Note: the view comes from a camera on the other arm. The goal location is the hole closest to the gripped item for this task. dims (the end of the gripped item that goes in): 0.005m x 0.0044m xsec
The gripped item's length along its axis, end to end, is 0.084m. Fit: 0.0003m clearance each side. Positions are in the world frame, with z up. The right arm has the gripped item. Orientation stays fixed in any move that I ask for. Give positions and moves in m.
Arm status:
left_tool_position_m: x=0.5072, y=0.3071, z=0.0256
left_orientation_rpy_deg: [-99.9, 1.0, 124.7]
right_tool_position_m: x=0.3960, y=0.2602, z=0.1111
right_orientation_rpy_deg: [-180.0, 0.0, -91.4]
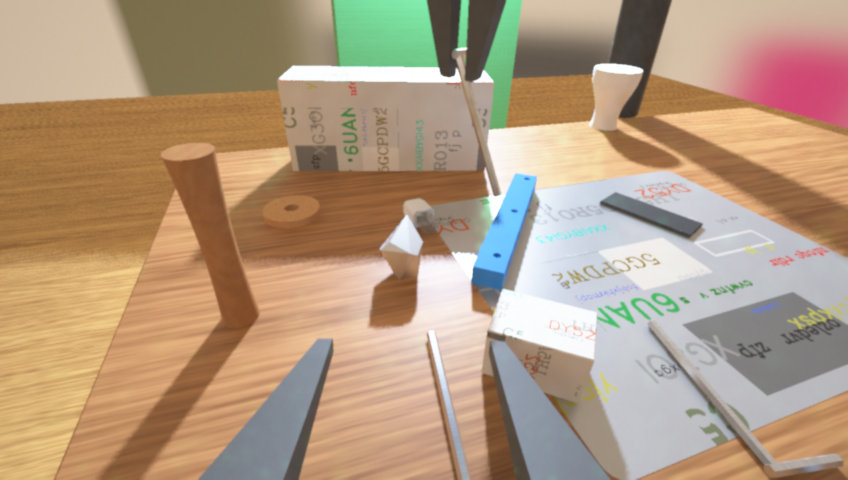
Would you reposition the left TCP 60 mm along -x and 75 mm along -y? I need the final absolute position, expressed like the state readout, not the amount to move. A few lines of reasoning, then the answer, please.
Now at x=0.5072, y=0.3071, z=0.0256
Move by x=-0.0600, y=-0.0750, z=0.0000
x: 0.5072 - 0.0600 = 0.4472
y: 0.3071 - 0.0750 = 0.2321
z: 0.0256 + 0.0000 = 0.0256
Final answer: x=0.4472, y=0.2321, z=0.0256
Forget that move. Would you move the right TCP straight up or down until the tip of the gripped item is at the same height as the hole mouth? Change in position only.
x=0.0000, y=0.0000, z=-0.0370
